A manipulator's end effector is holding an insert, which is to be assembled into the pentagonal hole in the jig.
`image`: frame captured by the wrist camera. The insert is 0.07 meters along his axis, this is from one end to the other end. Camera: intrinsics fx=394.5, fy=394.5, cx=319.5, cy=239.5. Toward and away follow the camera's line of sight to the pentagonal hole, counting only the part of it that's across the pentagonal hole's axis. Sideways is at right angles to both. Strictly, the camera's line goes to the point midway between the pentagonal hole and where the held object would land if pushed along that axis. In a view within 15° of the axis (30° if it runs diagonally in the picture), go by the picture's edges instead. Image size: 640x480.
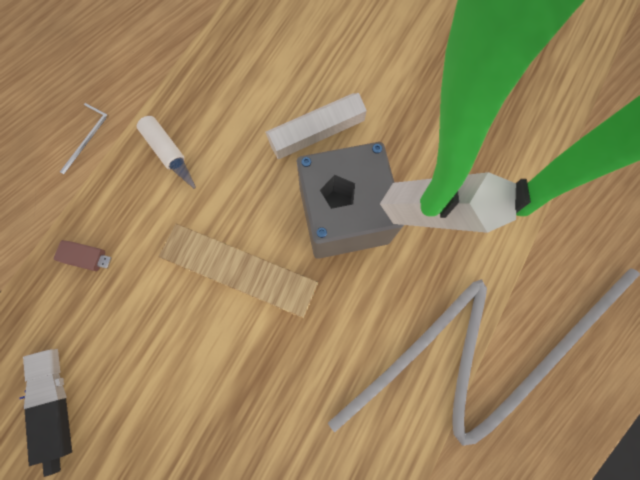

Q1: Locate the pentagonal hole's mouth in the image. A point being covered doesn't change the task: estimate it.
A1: x=338, y=192
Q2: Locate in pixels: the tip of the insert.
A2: x=399, y=203
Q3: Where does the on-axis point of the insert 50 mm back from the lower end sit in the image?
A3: x=460, y=202
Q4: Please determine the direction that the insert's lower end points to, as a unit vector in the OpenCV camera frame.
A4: [-0.31, -0.08, 0.95]
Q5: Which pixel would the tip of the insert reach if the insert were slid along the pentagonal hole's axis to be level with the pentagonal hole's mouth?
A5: x=391, y=215
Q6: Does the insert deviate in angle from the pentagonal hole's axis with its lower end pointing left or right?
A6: left
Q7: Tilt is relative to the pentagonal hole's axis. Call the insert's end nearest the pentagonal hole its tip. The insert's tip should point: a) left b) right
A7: b
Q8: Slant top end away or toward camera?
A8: away
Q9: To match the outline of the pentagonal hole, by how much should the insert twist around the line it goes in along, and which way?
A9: Clockwise, 10.8°.
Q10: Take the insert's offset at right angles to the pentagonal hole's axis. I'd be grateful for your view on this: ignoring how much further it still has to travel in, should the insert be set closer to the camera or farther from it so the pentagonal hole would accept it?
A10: farther
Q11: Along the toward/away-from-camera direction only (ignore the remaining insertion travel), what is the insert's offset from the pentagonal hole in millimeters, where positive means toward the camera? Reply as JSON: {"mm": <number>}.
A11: {"mm": 3}
